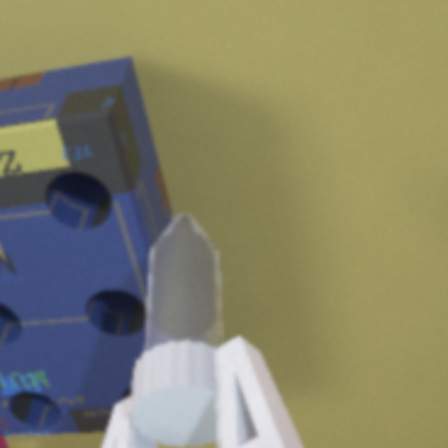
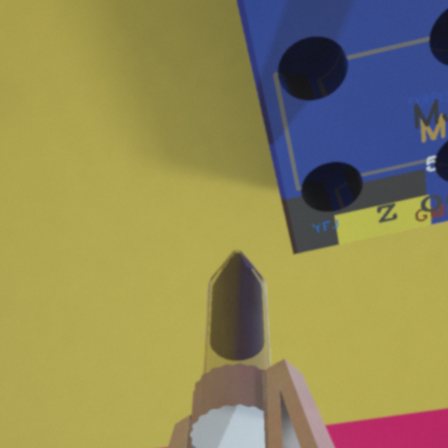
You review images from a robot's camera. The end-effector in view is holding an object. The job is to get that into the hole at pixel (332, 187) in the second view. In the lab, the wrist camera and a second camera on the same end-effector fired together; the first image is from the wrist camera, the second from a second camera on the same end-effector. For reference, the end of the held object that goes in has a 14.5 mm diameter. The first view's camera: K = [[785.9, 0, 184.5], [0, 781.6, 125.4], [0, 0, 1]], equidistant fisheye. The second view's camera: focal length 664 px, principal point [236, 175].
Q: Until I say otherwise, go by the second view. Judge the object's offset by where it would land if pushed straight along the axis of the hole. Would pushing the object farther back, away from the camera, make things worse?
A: Yes
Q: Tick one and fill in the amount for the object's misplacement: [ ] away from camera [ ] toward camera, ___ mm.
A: Away from camera, 1.7 mm
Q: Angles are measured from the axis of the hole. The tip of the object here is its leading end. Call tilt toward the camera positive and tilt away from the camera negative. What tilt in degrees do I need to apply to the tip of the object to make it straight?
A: +5°
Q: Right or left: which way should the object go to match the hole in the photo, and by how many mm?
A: Right, 29.1 mm
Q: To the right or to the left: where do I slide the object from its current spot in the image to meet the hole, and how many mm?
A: To the right, 29.1 mm
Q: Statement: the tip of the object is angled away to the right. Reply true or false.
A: true
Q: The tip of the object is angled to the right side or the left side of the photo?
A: It is angled to the right side.
